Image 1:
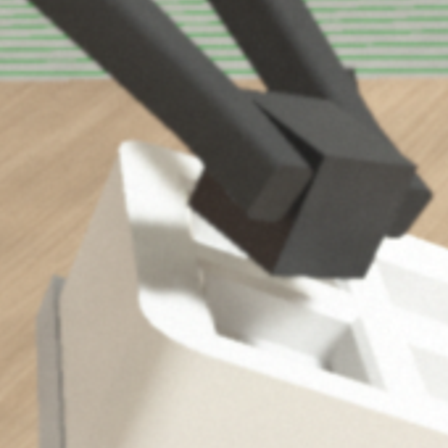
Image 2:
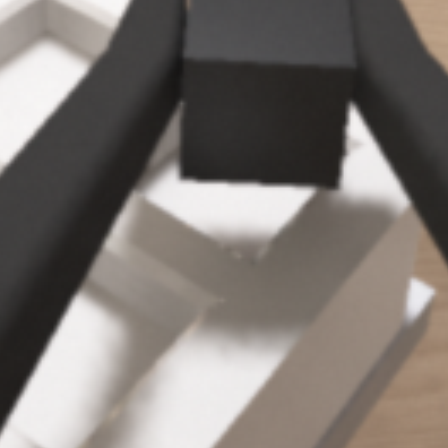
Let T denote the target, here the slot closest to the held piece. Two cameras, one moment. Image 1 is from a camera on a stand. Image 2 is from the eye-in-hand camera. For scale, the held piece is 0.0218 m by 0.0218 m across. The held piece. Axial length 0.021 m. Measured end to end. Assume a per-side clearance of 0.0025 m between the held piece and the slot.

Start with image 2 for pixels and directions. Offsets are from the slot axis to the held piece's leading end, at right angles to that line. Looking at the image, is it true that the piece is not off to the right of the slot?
No
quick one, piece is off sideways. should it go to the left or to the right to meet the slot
to the left
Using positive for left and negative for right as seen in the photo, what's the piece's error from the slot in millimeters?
-4.1 mm
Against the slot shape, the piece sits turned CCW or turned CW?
CCW
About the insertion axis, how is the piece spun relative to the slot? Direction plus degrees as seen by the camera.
CCW 35°
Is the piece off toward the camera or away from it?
toward
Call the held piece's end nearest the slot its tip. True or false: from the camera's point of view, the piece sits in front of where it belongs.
True
